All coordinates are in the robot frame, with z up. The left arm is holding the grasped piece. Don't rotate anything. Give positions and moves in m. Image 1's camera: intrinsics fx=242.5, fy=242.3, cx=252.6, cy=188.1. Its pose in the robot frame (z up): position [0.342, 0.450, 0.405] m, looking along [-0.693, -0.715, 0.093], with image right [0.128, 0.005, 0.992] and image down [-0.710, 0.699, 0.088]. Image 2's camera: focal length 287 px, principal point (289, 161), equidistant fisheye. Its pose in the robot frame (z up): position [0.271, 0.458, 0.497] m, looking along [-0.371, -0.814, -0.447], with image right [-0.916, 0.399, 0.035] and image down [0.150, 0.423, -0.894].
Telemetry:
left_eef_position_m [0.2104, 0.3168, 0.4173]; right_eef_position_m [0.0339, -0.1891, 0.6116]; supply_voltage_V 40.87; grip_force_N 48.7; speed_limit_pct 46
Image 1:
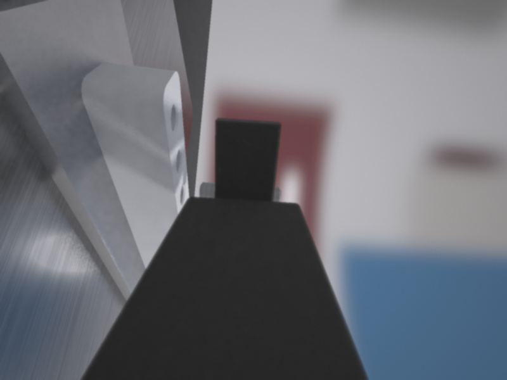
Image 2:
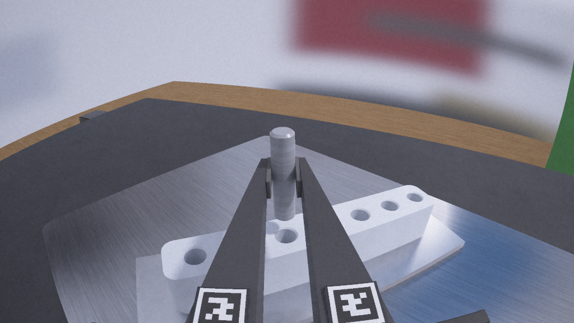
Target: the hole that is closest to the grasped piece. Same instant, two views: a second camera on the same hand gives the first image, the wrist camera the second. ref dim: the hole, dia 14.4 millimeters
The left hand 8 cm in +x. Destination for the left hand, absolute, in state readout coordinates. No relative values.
[0.2904, 0.3168, 0.4173]
